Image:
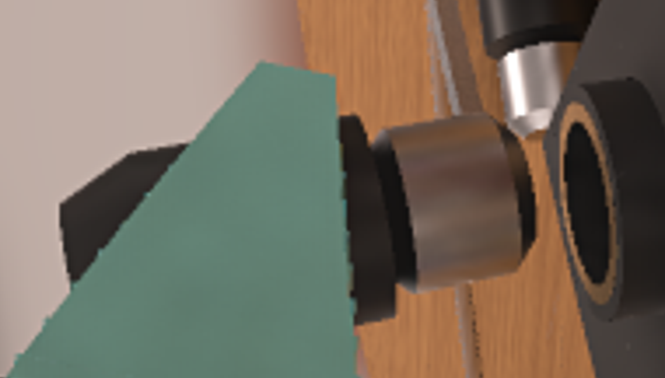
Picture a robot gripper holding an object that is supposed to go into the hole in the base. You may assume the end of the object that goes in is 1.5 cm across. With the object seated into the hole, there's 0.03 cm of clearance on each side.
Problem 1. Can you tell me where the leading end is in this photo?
(520, 188)
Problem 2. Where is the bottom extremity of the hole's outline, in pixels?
(598, 285)
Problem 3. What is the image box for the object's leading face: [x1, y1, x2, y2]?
[504, 131, 537, 244]
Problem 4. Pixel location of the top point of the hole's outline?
(575, 121)
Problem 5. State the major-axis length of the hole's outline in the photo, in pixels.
166
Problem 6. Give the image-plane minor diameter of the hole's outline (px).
41
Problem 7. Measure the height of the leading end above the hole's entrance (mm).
7
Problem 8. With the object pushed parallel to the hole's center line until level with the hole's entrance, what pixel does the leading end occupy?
(588, 179)
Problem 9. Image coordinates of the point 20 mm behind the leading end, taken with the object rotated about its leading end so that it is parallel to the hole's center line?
(305, 215)
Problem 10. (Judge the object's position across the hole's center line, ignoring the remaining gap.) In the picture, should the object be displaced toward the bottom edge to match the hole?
Yes
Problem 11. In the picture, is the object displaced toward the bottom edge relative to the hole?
No
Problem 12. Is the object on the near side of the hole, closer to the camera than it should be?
Yes
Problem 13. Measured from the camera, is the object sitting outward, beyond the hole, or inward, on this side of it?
Inward
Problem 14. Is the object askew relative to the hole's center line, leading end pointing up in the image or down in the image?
Up
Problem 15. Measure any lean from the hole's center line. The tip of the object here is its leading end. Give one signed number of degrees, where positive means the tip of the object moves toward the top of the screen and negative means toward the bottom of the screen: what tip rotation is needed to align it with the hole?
-3
